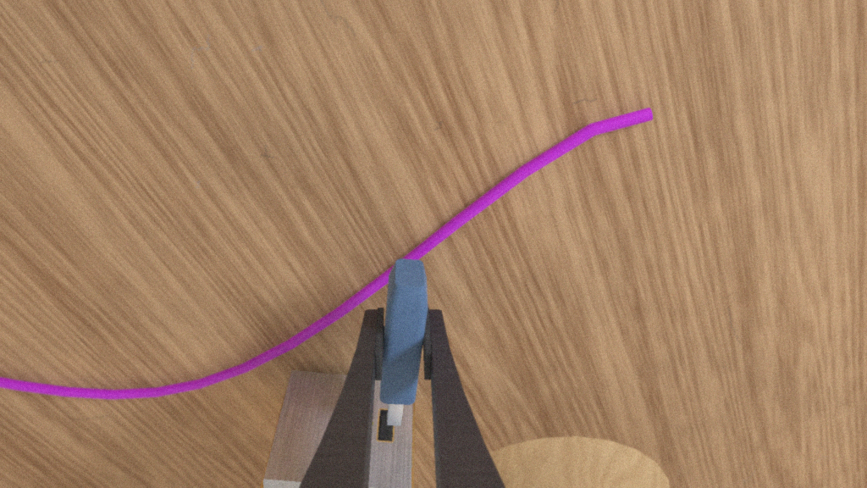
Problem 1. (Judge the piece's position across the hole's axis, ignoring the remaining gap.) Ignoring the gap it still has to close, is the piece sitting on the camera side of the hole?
Yes
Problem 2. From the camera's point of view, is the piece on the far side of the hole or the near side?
The near side
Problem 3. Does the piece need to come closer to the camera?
No.
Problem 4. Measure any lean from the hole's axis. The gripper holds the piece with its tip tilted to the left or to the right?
The tip is tilted to the right.
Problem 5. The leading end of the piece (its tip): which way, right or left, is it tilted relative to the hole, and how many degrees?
Right, 3°
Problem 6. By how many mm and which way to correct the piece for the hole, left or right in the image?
2.0 mm left
